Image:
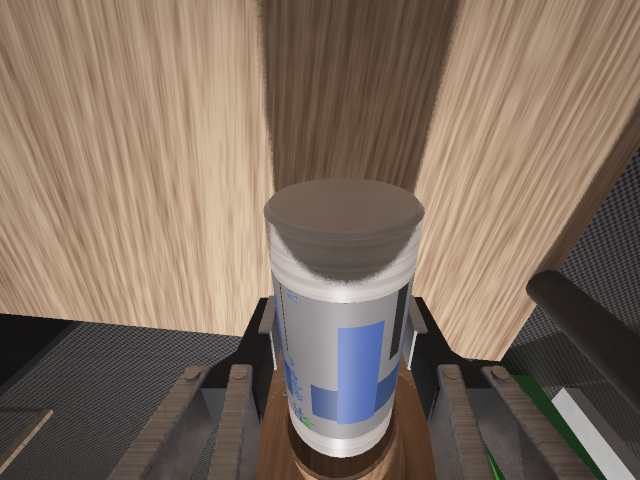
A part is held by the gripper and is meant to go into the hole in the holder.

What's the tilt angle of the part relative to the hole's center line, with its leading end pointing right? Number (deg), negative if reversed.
-11
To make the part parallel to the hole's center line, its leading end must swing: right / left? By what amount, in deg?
right, 11°
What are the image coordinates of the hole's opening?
(339, 410)
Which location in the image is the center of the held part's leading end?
(339, 399)
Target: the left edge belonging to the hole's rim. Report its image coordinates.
(288, 432)
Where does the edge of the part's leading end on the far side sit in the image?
(327, 360)
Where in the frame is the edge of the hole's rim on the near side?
(359, 472)
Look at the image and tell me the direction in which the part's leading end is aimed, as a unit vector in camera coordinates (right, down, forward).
[0.01, 0.89, 0.46]
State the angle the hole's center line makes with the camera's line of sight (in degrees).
30°
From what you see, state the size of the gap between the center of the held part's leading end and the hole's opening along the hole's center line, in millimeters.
11.5 mm
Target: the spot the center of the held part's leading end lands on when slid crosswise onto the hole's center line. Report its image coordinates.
(335, 398)
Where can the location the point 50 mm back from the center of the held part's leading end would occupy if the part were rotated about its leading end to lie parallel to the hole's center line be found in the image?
(319, 334)
